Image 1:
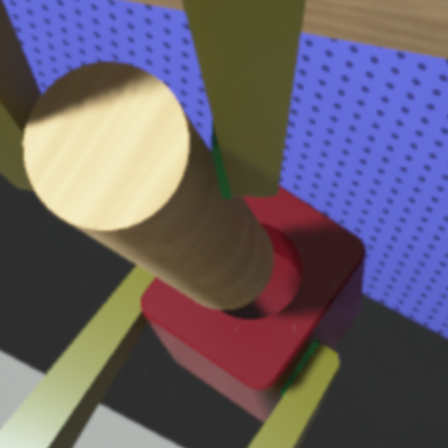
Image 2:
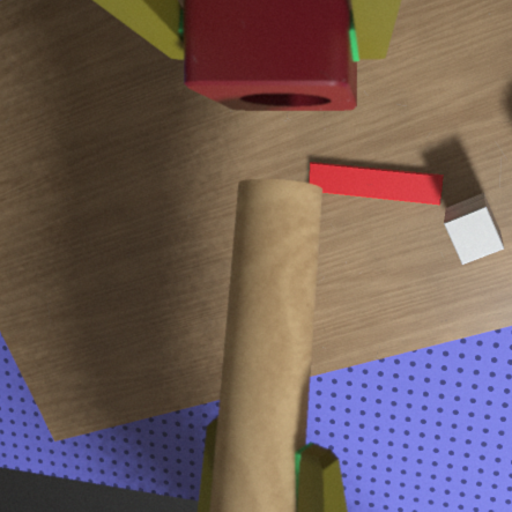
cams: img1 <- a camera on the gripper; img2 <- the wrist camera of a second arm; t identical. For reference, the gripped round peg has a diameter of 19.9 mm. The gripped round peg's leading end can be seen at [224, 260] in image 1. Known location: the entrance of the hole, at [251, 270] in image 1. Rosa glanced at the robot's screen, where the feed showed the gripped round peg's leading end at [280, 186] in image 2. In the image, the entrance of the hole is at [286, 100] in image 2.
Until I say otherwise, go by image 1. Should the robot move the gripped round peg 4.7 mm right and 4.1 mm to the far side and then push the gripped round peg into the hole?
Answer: Not yet. Tilt the gripped round peg's tail end 6.3 degrees right and 8.5 degrees to the far side, pivoting on its tip. Then make that move, and push it straight in.
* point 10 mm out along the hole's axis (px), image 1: [247, 254]
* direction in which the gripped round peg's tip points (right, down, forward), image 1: [0.09, 0.00, 1.00]
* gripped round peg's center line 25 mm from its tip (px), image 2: [273, 292]
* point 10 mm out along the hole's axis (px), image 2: [286, 140]
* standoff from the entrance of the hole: 21.6 mm
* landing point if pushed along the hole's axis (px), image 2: [280, 96]
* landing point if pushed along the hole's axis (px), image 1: [235, 293]
